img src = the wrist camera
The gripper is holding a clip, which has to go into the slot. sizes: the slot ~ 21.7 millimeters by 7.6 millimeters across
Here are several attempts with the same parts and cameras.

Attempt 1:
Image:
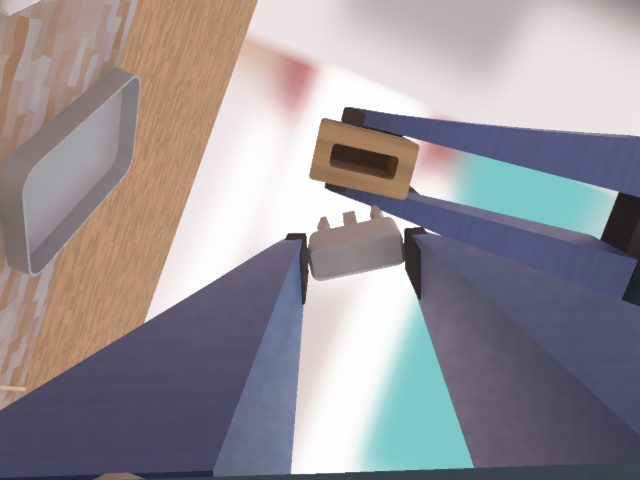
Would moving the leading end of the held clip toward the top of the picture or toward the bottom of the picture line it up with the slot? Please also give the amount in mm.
19.4 mm up

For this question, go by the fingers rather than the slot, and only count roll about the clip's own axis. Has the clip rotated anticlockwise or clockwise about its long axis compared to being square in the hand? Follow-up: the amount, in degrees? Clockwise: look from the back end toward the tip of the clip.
9 degrees anticlockwise

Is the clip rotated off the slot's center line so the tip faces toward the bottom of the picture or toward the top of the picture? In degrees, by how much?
0 degrees
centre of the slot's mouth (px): [363, 161]
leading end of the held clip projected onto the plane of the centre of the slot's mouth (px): [350, 220]

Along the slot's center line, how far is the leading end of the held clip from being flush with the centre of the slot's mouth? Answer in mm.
Hard to tell from nearly end-on: roughly 0 to 10 mm. A look from the side would settle it.

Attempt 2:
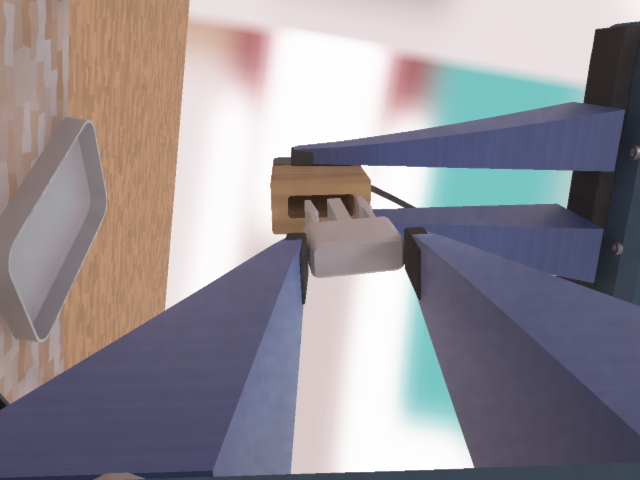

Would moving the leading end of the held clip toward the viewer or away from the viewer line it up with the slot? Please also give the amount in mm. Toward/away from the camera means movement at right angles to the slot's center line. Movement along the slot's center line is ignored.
1.4 mm toward

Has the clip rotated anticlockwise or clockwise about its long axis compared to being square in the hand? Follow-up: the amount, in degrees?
1 degree clockwise

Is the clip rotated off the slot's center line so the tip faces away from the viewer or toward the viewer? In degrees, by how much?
5 degrees toward
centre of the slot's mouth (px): [321, 206]
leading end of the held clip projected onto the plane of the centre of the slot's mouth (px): [333, 207]
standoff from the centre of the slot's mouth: 1.0 mm

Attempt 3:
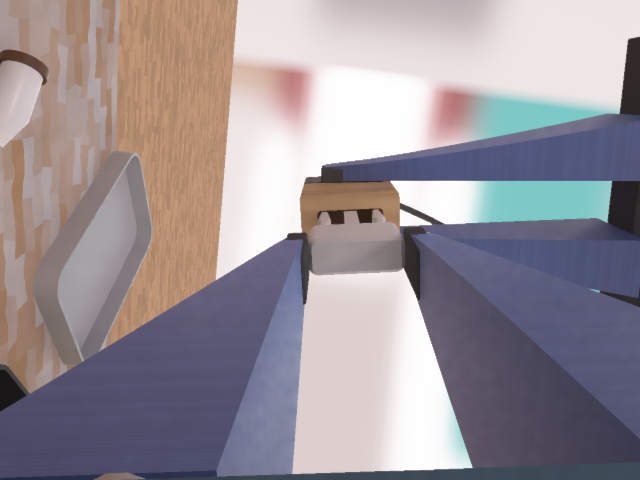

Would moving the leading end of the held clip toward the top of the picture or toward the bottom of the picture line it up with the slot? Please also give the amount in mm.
0.0 mm

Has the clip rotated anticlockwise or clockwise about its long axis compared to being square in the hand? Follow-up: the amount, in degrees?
0 degrees

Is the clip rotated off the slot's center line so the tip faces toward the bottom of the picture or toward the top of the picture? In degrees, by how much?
0 degrees
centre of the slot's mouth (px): [350, 220]
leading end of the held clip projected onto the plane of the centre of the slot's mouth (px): [350, 220]

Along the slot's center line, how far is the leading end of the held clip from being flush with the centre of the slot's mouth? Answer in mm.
Hard to tell from nearly end-on: roughly 0 to 10 mm. A look from the side would settle it.

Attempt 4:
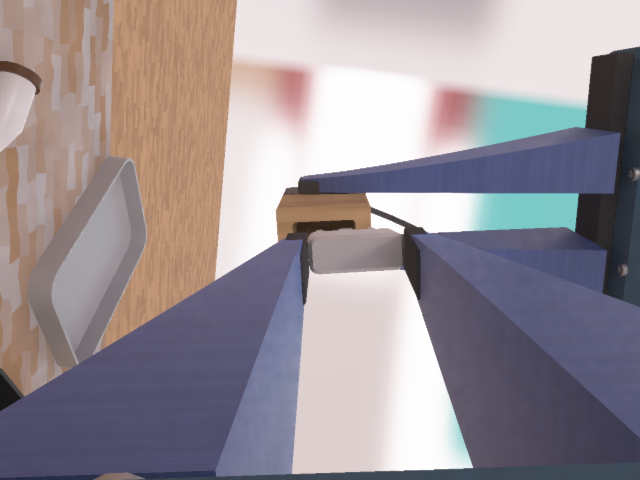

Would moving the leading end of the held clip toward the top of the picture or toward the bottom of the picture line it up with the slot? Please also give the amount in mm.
0.3 mm up

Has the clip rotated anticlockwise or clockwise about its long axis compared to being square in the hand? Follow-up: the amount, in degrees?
0 degrees

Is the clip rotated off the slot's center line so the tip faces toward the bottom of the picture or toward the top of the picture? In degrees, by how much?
9 degrees down
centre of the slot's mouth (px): [324, 231]
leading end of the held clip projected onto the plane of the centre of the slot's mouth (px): [344, 232]

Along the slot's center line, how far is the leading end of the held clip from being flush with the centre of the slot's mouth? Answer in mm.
Hard to tell from nearly end-on: roughly 0 to 18 mm. A look from the side would settle it.

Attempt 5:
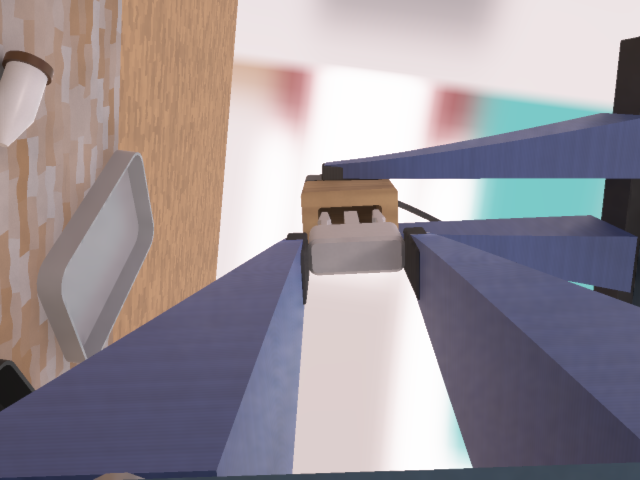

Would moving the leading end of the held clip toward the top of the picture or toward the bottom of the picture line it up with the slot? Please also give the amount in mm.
0.0 mm

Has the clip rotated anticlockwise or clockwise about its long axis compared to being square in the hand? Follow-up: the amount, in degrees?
0 degrees

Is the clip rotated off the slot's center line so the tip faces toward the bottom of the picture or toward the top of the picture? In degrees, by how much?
0 degrees
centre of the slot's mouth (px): [350, 217]
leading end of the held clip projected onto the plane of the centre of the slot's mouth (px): [349, 217]

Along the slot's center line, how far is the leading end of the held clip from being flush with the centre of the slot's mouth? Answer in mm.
Hard to tell from nearly end-on: roughly 0 to 15 mm. A look from the side would settle it.

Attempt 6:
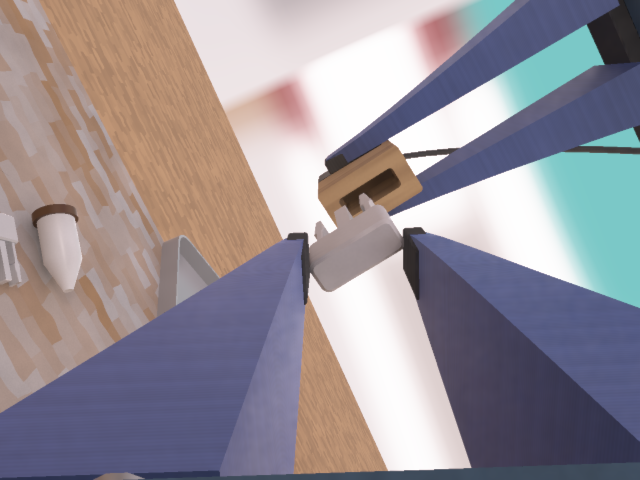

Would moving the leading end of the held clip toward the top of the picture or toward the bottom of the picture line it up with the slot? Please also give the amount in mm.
5.8 mm up

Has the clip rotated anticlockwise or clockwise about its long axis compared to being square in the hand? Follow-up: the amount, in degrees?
30 degrees anticlockwise

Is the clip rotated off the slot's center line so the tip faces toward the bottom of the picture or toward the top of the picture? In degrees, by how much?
2 degrees up
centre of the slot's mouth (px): [369, 192]
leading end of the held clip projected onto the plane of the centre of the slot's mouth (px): [343, 209]

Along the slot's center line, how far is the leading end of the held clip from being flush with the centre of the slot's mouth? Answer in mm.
Hard to tell from nearly end-on: roughly 2 to 22 mm. A look from the side would settle it.
